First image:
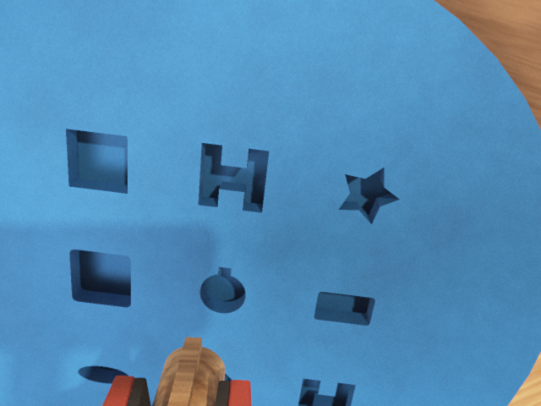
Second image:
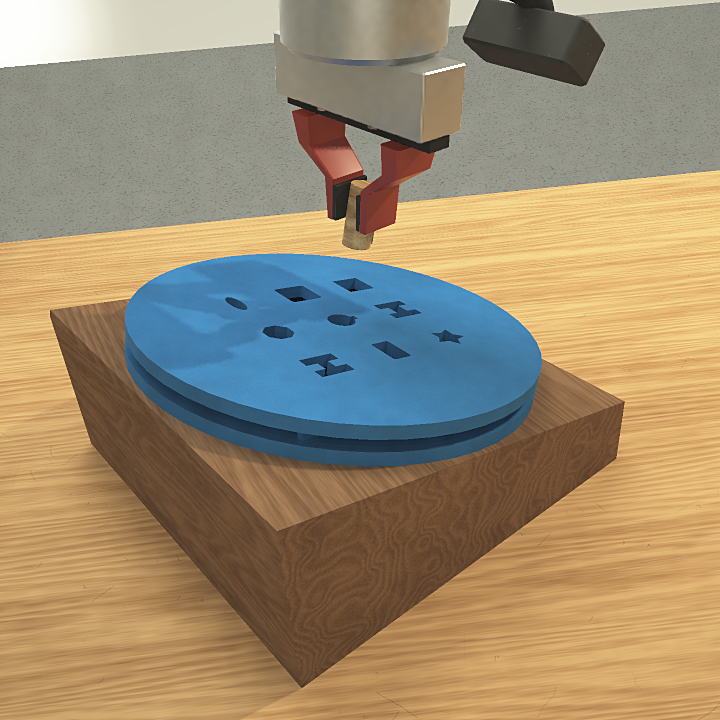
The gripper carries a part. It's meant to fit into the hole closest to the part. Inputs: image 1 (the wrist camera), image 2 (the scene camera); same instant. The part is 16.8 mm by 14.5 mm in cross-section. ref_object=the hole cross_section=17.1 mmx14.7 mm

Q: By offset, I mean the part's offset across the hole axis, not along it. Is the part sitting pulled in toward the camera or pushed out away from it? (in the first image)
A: Pulled in toward the camera, 4.1 mm.

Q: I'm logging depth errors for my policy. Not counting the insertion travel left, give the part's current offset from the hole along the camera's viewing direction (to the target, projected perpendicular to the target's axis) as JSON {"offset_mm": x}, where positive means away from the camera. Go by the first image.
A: {"offset_mm": -4.1}

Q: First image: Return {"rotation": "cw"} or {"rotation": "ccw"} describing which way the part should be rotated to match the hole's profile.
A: {"rotation": "cw"}

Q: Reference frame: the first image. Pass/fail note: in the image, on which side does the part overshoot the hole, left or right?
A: Left

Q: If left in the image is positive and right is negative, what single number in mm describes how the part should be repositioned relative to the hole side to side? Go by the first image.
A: -2.0 mm
